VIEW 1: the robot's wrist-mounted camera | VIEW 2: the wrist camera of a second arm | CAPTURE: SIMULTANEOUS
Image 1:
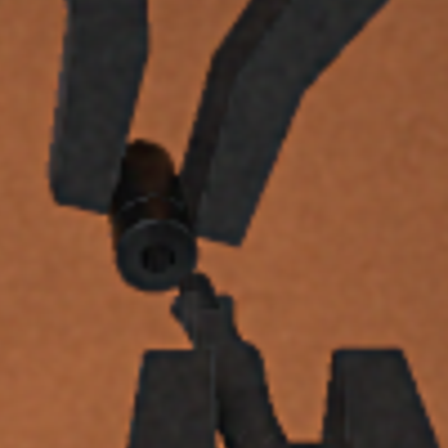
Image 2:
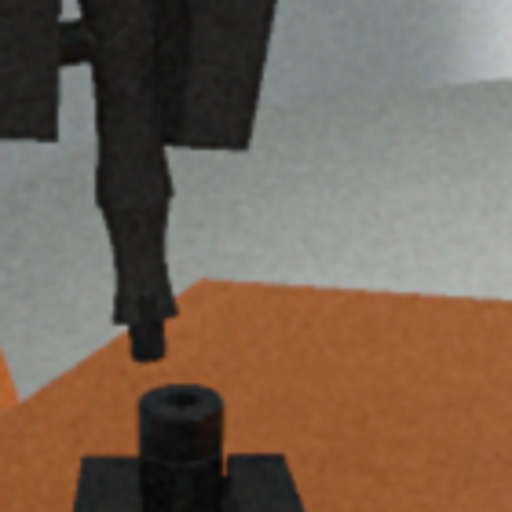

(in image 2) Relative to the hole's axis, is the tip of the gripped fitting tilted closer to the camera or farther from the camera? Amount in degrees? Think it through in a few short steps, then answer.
If it were straight, the gripped fitting would be seen about 69° from end-on
It's seen about 69° from end-on
Its back end leans 69 - 69 = 0°
Answer: 0°
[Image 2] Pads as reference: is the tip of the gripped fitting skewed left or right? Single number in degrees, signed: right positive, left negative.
+11
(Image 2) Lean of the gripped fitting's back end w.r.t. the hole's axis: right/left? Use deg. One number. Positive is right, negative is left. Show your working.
Tip at x=148, y=356
30 mm back along its center line: x=123, y=71
If it were straight, that would be at x=143, y=69
The difference has a component of 20.3 px left
At about 10.0 px/mm, that's 20.3 / 10.0 = 2.0 mm
Its back end leans asin(2.0 / 30) = 4° that way, so its tip points right
Answer: -4
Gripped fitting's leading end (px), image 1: x=194, y=285
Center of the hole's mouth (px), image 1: x=157, y=258
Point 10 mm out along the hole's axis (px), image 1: x=167, y=300
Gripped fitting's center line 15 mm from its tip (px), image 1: x=221, y=355
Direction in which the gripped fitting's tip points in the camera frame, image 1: [-0.20, -0.69, 0.70]
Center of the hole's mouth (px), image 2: x=180, y=399
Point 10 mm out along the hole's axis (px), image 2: x=181, y=321
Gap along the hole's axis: 6.1 mm
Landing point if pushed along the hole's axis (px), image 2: x=149, y=403
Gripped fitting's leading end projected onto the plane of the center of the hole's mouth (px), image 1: x=187, y=260
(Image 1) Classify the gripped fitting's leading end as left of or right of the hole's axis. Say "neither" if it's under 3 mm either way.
Right
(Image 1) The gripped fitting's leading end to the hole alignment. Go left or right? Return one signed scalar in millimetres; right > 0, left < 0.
-3.8
